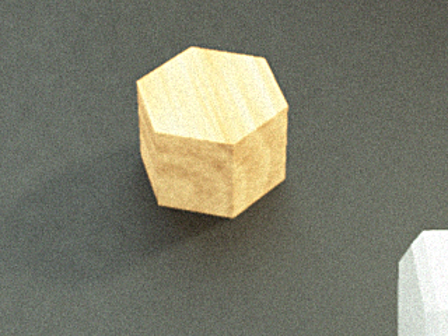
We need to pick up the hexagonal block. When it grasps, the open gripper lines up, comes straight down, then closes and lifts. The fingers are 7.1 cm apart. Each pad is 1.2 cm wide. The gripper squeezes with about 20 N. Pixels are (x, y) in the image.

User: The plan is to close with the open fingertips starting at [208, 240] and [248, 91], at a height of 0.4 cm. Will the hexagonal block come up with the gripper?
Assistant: Yes
